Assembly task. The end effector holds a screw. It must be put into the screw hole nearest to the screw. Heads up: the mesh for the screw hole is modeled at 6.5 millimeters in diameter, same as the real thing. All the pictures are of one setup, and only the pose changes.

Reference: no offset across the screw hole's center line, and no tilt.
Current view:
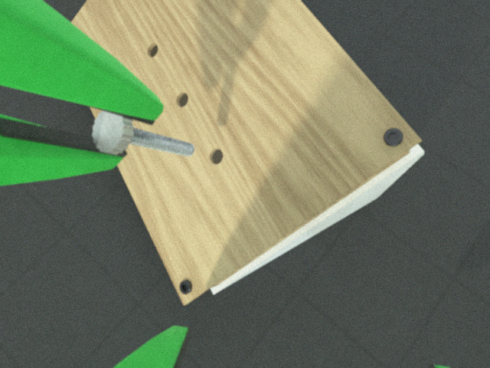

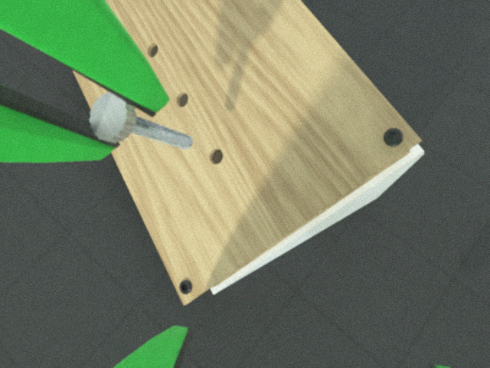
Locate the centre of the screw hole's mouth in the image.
[216, 156]

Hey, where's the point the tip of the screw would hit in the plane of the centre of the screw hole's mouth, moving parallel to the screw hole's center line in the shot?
[222, 152]

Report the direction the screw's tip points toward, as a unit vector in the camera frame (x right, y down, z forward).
[0.40, 0.07, 0.92]
